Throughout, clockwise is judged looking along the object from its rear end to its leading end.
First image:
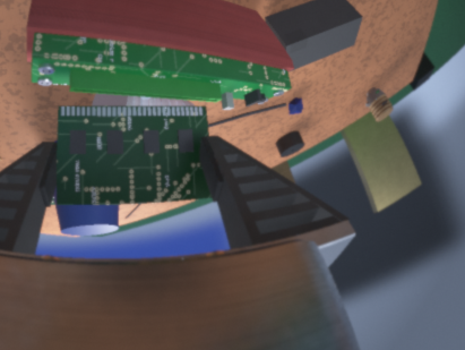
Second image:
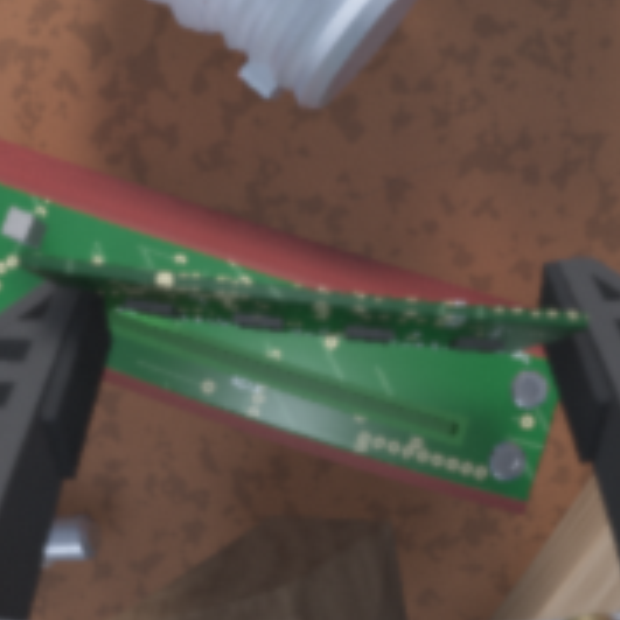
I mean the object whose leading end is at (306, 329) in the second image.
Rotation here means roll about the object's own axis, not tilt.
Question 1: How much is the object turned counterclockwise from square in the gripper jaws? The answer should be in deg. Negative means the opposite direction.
-8

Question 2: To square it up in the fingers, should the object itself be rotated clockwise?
no
